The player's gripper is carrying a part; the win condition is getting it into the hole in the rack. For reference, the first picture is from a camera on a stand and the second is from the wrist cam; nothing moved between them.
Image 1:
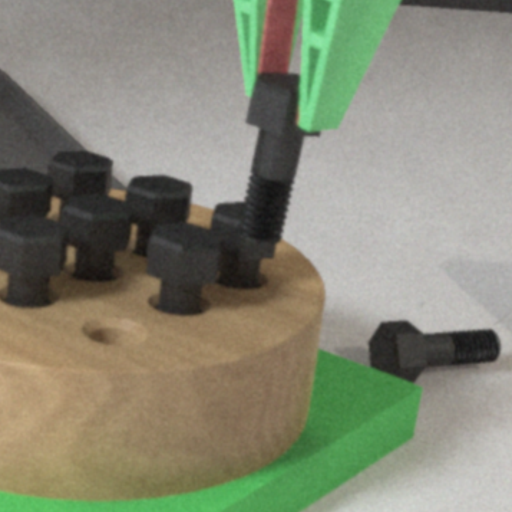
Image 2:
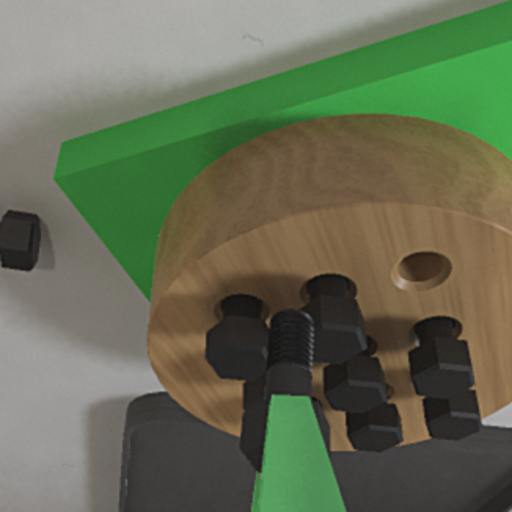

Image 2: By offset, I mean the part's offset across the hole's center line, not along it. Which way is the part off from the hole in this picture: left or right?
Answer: left

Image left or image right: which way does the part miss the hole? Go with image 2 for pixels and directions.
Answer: Image left

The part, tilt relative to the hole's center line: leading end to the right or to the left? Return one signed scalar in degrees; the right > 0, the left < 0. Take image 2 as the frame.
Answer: +3

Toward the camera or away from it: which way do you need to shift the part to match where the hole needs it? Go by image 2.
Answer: Away

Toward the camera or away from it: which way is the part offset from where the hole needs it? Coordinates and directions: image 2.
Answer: Toward

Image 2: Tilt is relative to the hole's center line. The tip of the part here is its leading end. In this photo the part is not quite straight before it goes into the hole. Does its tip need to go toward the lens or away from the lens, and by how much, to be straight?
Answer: Toward the lens, 4°
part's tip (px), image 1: x=259, y=237
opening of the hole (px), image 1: x=114, y=331
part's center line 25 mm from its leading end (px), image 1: x=289, y=98
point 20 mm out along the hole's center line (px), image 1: x=123, y=223
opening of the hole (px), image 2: x=421, y=272
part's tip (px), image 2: x=291, y=322
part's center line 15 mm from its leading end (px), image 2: x=288, y=391
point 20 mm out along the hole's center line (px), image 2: x=434, y=356
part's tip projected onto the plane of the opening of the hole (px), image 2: x=289, y=257
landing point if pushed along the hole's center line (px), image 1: x=248, y=318

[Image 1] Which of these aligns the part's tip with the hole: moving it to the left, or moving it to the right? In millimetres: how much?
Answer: left, 23.2 mm

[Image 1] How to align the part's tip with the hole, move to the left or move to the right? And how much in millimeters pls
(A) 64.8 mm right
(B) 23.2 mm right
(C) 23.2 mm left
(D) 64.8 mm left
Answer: C
